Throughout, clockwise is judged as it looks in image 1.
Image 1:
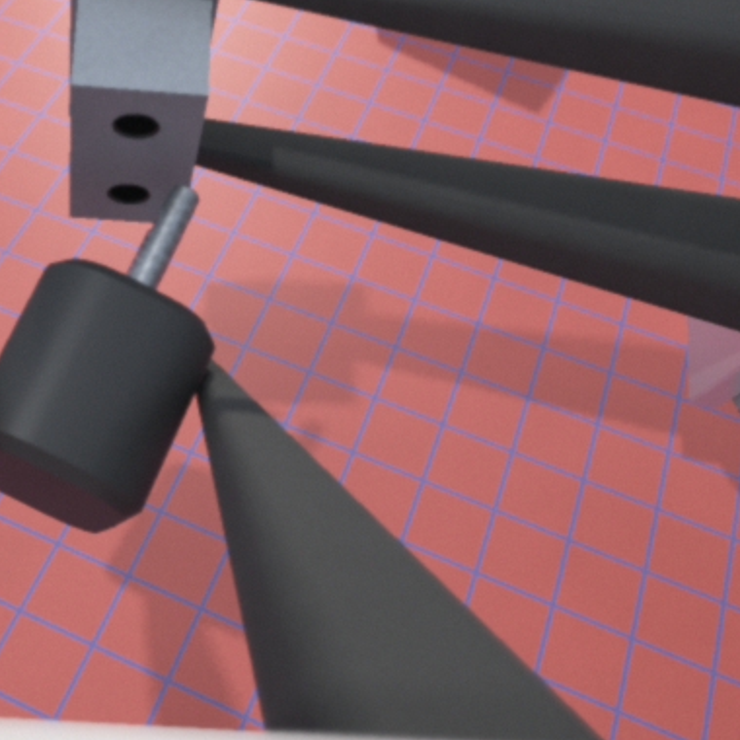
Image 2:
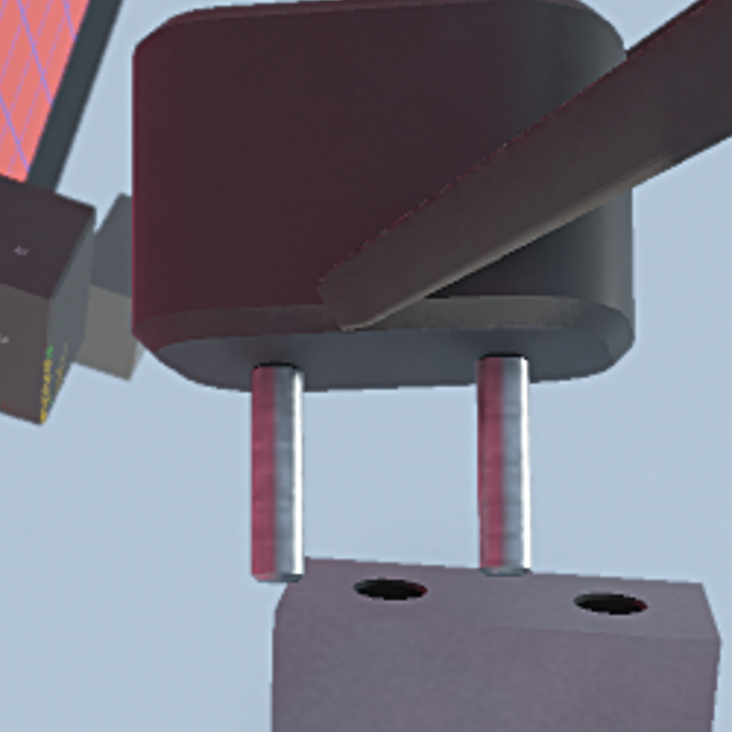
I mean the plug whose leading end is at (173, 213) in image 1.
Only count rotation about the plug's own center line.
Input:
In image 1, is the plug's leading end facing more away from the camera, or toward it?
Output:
Away

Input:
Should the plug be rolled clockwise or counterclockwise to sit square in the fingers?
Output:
Counterclockwise

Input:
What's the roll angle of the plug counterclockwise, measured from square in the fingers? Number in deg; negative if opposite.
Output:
-7
